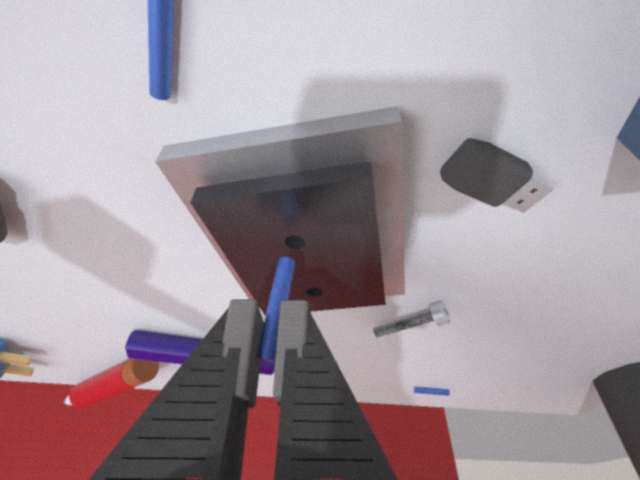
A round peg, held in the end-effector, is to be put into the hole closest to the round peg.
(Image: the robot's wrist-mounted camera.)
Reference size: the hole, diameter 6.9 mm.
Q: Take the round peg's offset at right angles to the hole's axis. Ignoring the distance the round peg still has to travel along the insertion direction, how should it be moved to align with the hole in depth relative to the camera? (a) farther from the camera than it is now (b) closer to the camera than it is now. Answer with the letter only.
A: a
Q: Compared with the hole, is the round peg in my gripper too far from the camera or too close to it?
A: It's too close to the camera.
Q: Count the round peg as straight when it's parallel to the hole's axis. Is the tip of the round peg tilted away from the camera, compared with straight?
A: No
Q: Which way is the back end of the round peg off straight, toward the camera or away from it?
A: Away from the camera, by 11.9°.
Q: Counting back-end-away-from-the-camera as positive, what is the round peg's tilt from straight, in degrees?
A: 11.9 degrees
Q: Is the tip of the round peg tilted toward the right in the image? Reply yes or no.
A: yes
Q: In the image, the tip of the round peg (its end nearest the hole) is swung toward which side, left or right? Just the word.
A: right
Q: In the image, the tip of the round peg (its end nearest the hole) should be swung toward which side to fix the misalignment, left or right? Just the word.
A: left
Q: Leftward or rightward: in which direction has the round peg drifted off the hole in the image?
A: Leftward
